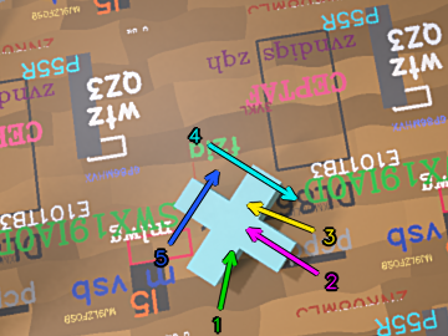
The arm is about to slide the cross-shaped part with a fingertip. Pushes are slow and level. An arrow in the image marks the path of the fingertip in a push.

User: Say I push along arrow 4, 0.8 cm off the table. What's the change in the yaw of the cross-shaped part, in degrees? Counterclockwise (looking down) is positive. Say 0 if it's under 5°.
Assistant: -47
